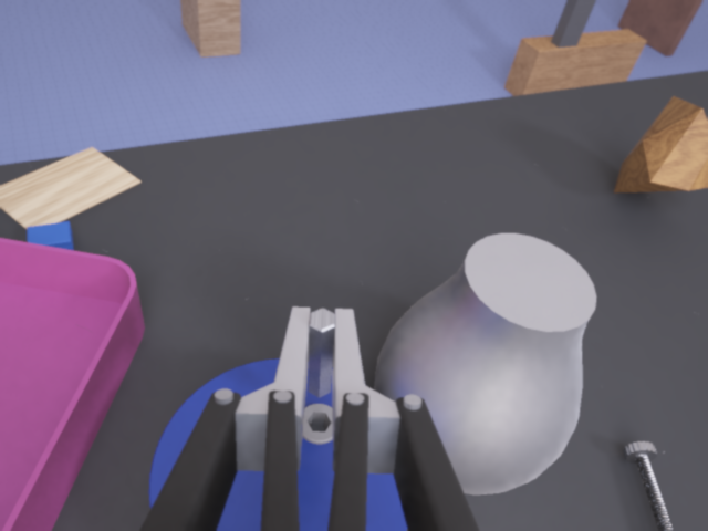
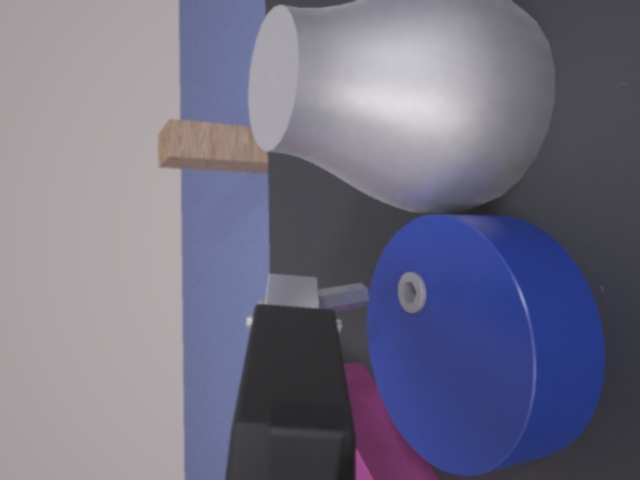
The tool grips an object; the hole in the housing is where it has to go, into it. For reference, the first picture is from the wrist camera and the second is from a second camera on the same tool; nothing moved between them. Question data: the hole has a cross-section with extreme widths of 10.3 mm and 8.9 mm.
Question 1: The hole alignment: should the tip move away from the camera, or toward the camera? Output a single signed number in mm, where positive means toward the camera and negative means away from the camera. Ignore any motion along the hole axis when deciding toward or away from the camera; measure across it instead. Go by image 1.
3.7
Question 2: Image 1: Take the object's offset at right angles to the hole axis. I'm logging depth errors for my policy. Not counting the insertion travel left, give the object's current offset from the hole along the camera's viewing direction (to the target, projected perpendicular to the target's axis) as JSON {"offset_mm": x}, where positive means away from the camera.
{"offset_mm": 3.7}
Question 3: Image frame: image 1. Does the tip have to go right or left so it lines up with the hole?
right
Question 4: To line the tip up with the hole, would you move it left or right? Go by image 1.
right
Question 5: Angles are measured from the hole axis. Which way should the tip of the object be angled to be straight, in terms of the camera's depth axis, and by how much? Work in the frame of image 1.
Toward the camera, 4.3°
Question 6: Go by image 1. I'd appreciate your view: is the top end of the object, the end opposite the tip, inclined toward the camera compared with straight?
Yes
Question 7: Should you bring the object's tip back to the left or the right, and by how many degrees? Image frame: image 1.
The left, 3.6°
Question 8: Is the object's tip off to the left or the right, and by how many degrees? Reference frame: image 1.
The right, 3.6°
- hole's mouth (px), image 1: (319, 421)
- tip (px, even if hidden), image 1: (319, 387)
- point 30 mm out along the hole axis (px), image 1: (326, 381)
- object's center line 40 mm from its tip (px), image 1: (321, 329)
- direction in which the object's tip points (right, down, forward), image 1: [-0.07, 0.65, 0.76]
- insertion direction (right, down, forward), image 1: [-0.14, 0.70, 0.70]
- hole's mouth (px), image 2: (409, 292)
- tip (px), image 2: (363, 294)
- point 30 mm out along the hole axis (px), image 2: (347, 296)
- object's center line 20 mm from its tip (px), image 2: (321, 301)
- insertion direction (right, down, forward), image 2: [0.90, 0.00, 0.44]
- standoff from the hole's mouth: 19.7 mm
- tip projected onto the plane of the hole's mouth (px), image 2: (403, 292)
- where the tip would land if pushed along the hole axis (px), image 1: (315, 412)
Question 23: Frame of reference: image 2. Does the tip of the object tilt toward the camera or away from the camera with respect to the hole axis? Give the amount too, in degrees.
away, 1.2°
